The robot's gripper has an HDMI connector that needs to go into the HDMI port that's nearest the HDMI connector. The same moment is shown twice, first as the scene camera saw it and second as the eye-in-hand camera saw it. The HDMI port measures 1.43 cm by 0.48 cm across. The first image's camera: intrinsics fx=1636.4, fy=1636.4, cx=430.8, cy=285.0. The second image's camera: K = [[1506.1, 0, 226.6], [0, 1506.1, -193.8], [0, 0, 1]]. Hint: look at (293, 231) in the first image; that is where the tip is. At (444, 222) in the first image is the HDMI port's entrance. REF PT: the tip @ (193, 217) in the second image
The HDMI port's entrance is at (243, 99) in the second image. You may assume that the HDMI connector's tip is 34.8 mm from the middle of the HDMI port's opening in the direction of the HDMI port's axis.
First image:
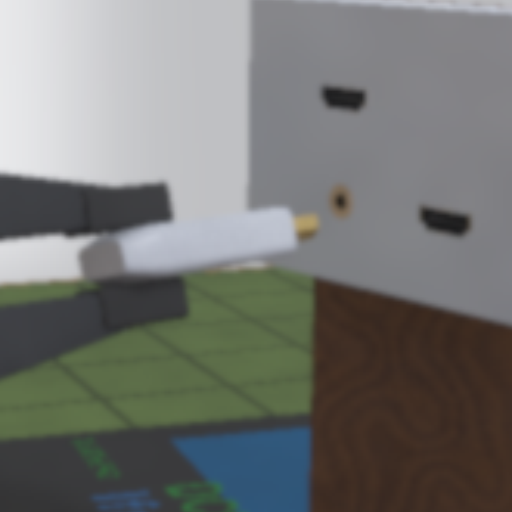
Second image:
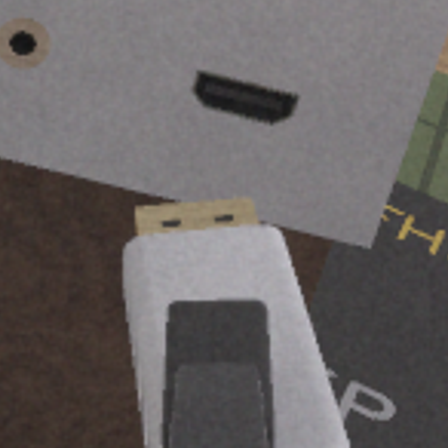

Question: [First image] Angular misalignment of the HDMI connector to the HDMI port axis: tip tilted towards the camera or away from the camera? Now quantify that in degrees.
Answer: Away, 7.5 degrees
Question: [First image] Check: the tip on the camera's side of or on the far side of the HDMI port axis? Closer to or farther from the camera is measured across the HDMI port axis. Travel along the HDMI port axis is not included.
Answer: Far side
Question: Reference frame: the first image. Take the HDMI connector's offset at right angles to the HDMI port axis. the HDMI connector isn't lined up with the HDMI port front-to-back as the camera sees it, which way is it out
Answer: back, away from the camera
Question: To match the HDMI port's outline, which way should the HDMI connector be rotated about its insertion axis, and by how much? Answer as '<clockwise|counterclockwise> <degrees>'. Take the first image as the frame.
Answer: clockwise 16.5
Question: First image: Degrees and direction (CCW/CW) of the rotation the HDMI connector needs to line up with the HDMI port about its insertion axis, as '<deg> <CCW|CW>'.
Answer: 16.5 CW
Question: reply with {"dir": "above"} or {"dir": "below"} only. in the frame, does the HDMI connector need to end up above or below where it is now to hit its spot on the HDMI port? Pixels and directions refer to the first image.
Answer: {"dir": "below"}
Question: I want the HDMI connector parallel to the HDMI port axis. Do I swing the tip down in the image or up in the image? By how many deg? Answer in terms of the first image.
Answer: Down, 1.2 degrees
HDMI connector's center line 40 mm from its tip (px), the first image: (141, 254)
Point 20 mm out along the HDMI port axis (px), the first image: (374, 231)
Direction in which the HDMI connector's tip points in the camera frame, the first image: [0.61, -0.13, 0.78]
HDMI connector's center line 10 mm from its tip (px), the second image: (204, 267)
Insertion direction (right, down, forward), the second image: [-0.02, -0.28, 0.96]
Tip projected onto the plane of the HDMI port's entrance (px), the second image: (193, 83)
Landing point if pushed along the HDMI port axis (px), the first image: (419, 215)
